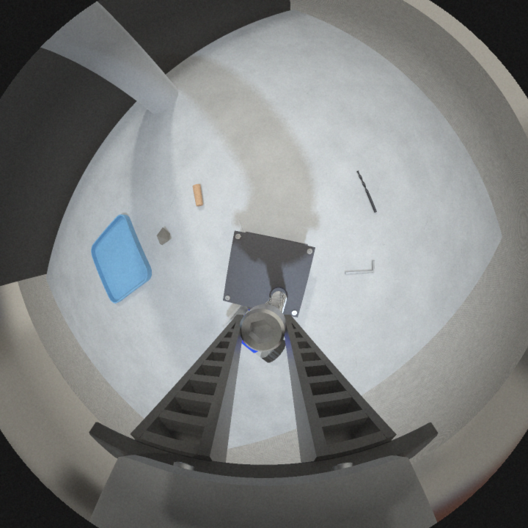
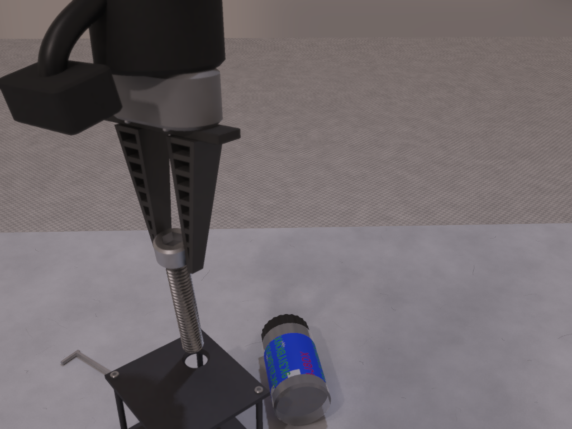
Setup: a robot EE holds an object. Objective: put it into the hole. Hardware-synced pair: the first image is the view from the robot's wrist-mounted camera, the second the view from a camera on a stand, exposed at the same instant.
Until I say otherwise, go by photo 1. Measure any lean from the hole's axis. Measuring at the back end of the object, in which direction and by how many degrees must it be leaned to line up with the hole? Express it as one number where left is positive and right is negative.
-4°
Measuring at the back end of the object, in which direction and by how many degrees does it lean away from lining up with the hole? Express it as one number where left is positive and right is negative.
+4°
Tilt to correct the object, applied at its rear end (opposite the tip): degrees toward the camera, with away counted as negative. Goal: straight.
-8°
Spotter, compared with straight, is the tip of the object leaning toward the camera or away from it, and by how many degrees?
Away from the camera, 8°
